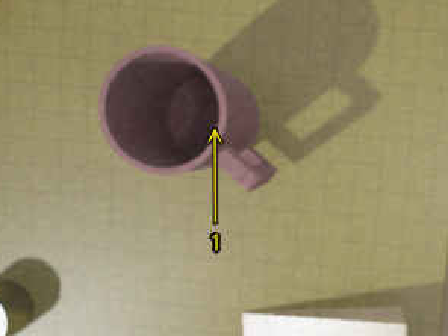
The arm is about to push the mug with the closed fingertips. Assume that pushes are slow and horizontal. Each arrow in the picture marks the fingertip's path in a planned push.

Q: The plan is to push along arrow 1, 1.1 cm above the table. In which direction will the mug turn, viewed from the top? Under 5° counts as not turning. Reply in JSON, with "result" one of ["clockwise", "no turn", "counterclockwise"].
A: {"result": "no turn"}
